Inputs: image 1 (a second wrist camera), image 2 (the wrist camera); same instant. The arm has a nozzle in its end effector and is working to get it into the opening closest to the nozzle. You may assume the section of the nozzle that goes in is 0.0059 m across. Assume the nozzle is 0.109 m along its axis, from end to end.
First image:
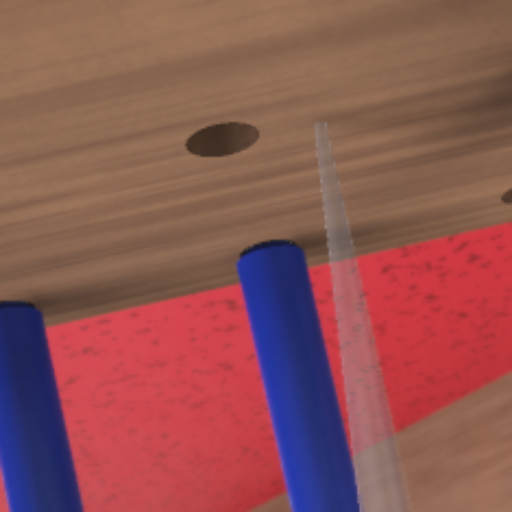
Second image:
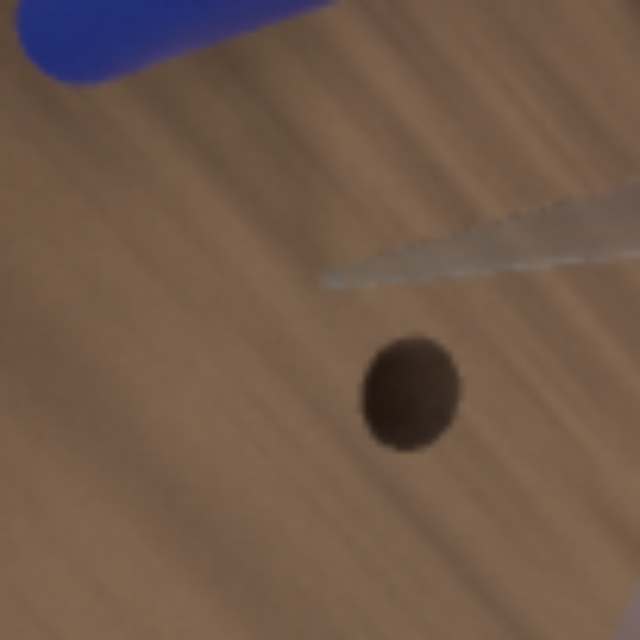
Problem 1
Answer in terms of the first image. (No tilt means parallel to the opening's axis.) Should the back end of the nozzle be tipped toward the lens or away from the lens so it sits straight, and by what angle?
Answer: Toward the lens, 5°

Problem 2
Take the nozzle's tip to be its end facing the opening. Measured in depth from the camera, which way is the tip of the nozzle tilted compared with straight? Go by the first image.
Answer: Toward the camera

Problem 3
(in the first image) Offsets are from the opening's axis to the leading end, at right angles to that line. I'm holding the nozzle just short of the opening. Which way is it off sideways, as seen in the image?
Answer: Right.

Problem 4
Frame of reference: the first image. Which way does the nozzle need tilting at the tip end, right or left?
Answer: Left

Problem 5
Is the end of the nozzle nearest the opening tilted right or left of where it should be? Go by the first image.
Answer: right

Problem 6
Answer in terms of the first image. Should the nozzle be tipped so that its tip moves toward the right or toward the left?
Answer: Its tip should move toward the left.
